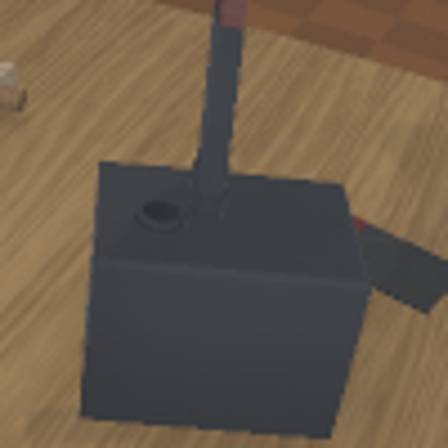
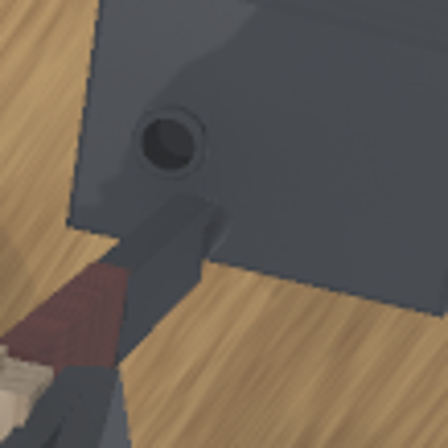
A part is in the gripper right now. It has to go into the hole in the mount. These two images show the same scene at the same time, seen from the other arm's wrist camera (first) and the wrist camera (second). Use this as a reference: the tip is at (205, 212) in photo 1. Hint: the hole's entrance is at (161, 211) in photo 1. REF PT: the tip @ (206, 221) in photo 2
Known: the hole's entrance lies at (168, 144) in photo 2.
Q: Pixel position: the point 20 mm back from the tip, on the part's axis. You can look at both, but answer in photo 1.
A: (218, 113)
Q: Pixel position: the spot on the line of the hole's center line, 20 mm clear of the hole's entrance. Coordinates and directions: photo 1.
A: (172, 115)
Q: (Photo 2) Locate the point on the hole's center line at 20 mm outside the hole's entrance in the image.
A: (118, 185)
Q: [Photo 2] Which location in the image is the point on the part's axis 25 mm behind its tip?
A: (143, 279)
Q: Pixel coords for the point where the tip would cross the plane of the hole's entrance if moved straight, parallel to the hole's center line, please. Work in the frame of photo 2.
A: (216, 210)
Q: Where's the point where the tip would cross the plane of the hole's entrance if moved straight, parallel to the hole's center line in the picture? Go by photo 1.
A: (202, 235)
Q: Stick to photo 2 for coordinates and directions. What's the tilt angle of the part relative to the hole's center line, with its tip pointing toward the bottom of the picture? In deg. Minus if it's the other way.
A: 1
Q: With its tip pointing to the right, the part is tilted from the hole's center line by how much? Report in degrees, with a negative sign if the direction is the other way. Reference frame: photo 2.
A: 1
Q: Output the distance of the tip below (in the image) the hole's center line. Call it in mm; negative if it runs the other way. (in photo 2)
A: 8.5
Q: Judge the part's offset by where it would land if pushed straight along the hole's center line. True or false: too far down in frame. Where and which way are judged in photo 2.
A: True
